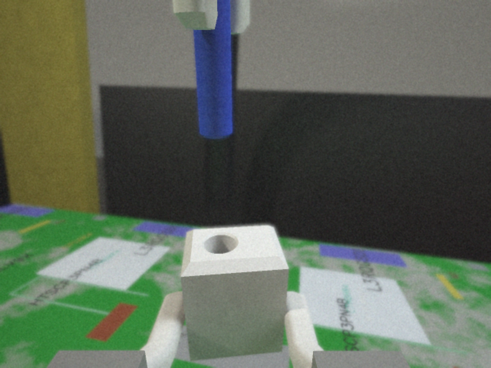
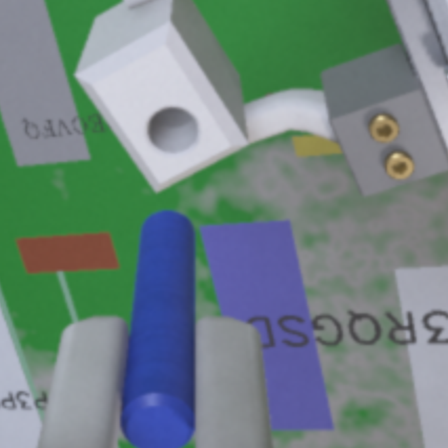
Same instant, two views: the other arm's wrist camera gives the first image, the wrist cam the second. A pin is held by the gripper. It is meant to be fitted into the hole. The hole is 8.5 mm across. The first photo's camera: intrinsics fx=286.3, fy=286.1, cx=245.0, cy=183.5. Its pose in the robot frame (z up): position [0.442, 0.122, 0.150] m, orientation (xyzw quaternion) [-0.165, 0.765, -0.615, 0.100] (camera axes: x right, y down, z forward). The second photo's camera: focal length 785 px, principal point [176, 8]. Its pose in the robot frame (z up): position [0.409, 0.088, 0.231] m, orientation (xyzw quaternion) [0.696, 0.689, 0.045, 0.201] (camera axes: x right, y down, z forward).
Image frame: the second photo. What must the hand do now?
It's lined up and straight, so slide it straight in.
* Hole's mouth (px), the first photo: [220, 242]
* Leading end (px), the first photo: [216, 135]
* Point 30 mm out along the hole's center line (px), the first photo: [215, 129]
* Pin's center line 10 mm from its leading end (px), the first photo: [214, 87]
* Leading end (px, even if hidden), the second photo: [168, 231]
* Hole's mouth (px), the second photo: [172, 131]
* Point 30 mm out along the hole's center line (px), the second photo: [166, 238]
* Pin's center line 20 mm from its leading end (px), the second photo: [162, 339]
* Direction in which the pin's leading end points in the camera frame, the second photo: [0.02, -0.31, 0.95]
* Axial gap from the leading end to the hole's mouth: 28.6 mm
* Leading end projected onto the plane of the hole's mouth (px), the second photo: [173, 131]
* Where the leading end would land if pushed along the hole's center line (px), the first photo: [220, 242]
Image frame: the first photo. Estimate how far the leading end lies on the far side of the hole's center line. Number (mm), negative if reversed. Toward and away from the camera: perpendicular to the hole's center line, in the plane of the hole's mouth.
-0.2
